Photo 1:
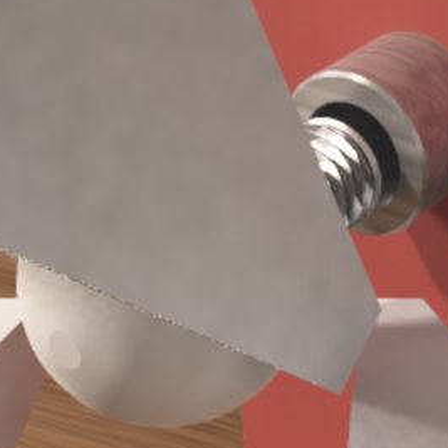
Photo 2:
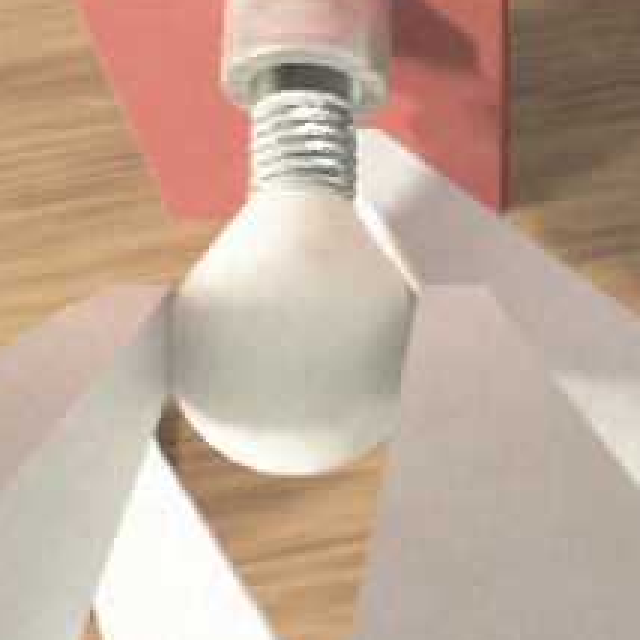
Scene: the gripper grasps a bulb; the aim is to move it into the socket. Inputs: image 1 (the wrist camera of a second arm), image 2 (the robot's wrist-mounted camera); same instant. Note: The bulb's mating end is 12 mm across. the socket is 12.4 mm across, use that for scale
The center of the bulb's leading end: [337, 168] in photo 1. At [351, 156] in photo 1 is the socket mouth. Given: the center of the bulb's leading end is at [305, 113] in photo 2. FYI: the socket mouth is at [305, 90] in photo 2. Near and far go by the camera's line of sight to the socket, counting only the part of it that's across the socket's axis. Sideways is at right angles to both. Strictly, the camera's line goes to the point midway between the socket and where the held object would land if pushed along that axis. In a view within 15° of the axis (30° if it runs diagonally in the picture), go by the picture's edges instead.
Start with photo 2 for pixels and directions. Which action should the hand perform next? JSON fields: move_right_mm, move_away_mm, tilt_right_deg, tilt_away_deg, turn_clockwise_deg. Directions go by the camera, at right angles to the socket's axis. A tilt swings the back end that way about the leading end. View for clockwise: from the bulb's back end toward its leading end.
{"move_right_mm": -0.2, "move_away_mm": -0.1, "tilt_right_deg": 0, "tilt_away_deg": 0, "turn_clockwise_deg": 0}
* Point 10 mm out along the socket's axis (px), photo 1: [294, 194]
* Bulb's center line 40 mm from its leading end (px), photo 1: [70, 346]
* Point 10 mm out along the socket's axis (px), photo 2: [301, 171]
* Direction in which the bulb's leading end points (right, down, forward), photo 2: [0.00, -0.94, 0.34]
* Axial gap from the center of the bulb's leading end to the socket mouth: 3 mm
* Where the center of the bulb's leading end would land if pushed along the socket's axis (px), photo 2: [306, 90]
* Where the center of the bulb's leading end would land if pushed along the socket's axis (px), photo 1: [352, 158]
